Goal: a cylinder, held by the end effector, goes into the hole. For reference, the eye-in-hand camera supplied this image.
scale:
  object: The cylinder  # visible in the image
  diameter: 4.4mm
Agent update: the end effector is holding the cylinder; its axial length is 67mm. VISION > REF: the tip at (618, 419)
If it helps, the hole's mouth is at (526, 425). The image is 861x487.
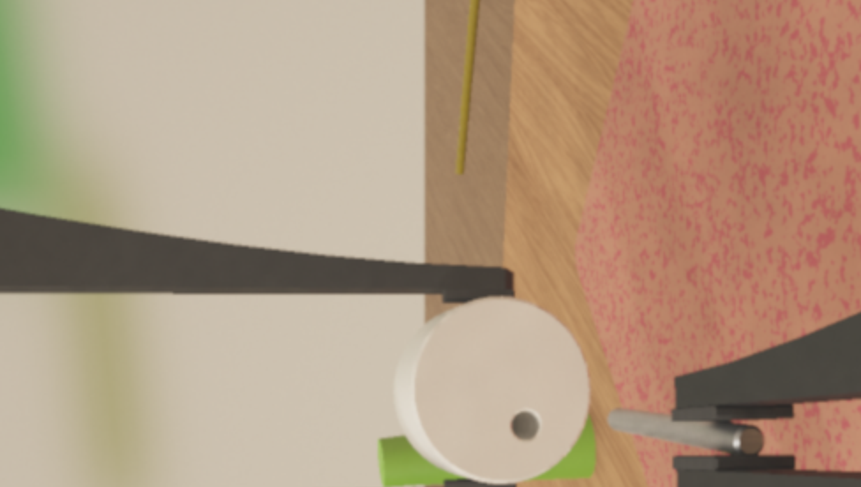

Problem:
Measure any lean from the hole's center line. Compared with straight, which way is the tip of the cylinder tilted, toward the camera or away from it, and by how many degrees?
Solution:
Away from the camera, 6°
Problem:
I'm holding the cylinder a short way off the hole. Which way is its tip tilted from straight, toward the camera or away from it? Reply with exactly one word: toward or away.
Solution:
away
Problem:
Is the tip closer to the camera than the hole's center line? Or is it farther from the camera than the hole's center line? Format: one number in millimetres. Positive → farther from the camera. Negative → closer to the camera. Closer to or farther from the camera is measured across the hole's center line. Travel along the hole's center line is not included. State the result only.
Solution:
14.7
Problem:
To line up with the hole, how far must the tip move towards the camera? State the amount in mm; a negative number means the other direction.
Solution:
14.7
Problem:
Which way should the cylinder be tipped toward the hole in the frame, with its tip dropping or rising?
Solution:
dropping
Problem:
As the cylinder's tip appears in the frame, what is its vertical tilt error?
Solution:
Tip tilted up
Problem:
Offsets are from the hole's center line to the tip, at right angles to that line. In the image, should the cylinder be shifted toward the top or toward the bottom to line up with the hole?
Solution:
Toward the bottom
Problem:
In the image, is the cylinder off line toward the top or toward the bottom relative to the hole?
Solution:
Toward the top
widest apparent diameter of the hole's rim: 30 px
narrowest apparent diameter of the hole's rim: 28 px
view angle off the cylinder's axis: 15°
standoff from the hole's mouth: 11.9 mm
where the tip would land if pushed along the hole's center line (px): (597, 418)
